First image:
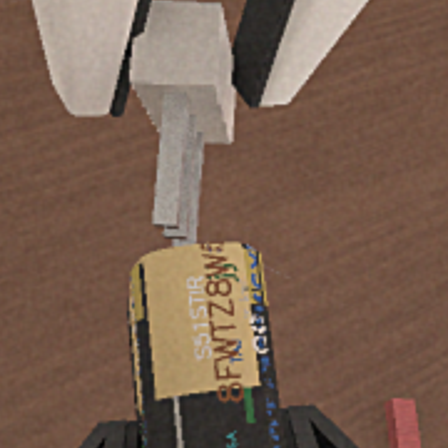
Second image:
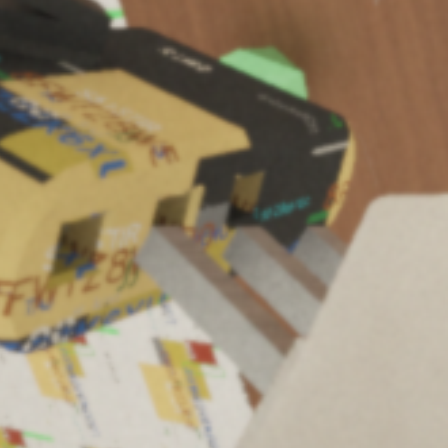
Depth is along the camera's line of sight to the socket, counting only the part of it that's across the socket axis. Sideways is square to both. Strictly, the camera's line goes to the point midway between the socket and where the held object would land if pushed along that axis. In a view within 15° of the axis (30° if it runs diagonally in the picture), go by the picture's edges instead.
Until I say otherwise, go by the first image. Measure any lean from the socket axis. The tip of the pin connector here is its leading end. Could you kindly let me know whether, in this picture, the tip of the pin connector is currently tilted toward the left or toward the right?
The tip is tilted toward the left.

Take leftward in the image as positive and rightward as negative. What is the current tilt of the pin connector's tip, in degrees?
11°

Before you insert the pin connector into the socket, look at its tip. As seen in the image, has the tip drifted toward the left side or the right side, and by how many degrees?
The left side, 11 degrees

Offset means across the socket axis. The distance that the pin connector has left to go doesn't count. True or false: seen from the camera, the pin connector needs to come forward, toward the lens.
True

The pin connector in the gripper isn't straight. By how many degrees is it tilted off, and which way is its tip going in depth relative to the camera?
5°, tip away from the camera
